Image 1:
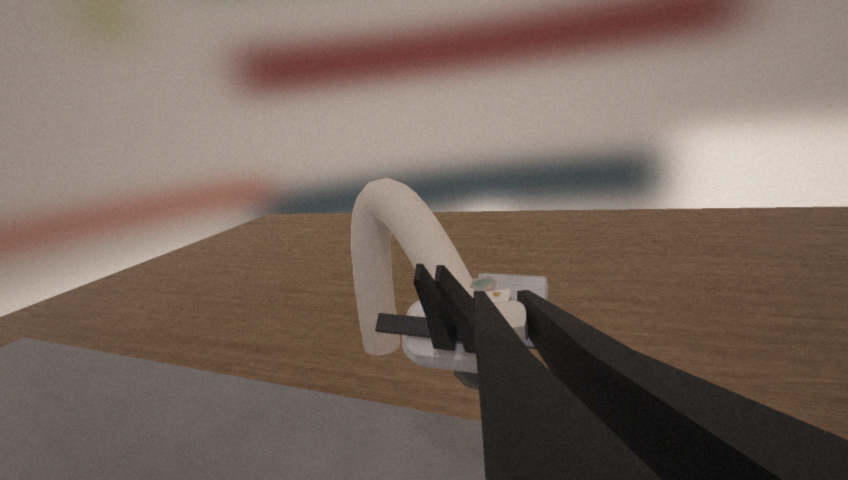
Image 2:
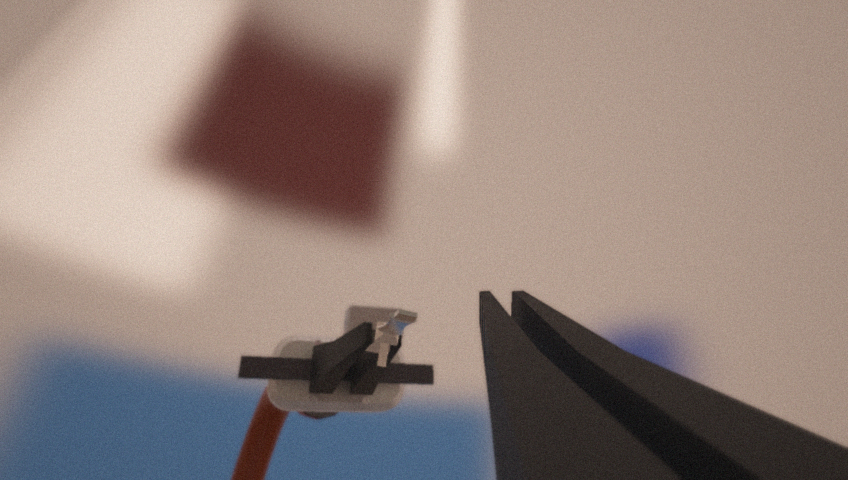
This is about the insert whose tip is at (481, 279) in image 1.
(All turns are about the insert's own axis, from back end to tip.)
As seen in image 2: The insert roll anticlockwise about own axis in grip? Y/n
No
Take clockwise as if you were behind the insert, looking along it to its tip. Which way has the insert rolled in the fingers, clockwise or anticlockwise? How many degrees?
Anticlockwise, 8°
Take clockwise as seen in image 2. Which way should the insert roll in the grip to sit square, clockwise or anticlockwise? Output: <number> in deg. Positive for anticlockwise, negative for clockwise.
8
